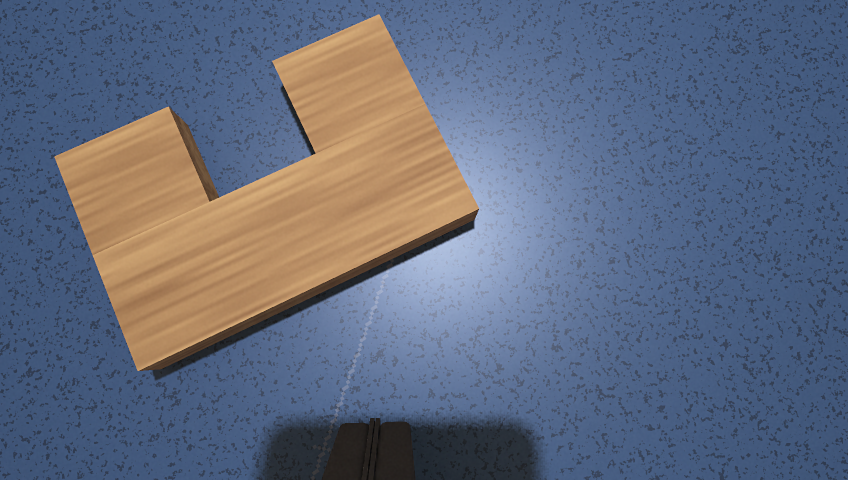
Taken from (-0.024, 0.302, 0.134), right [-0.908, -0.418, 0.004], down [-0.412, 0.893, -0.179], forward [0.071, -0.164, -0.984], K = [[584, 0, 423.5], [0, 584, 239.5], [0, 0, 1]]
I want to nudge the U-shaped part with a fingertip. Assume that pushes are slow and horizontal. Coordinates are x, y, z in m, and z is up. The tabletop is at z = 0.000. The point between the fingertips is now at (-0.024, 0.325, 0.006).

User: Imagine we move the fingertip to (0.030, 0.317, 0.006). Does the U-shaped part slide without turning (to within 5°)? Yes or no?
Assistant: No

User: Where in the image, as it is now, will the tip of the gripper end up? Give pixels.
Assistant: (168, 303)

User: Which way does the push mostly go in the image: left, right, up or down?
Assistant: left

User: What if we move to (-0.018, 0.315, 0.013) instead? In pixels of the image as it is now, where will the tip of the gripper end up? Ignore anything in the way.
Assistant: (371, 391)

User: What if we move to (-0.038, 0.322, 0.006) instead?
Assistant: (446, 459)
